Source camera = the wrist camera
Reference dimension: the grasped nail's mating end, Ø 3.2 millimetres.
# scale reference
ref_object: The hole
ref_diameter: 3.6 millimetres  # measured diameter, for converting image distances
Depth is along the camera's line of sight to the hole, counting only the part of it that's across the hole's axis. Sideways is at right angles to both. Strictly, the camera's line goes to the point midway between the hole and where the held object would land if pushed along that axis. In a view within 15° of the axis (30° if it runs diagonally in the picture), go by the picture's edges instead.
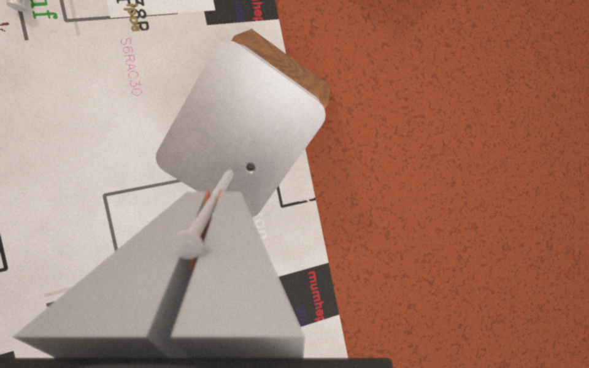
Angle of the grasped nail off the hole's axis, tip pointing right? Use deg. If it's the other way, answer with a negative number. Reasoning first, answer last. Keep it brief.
Tip at (231, 170)
50 mm back along its center line: (196, 230)
If it were straight, that would be at (196, 230)
The difference has a component of 0.0 px left
At about 4.04 px/mm, that's 0.0 / 4.04 = 0.0 mm
Its rear end leans asin(0.0 / 50) = 0° that way
Final answer: 0
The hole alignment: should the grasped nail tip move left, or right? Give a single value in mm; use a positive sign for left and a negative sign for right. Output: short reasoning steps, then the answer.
Tip at (231, 170), hole at (250, 167)
Gap along the axis ≈ 8.2 mm
Pushed straight in, it lands at (235, 164)
Its miss has a component of 15.0 px left
Scale that way ≈ 2.42 px/mm
Offset = 15.0 / 2.42 = 6.2 mm
Final answer: -6.2
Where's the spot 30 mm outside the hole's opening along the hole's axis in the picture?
(238, 194)
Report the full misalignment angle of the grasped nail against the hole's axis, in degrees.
0°
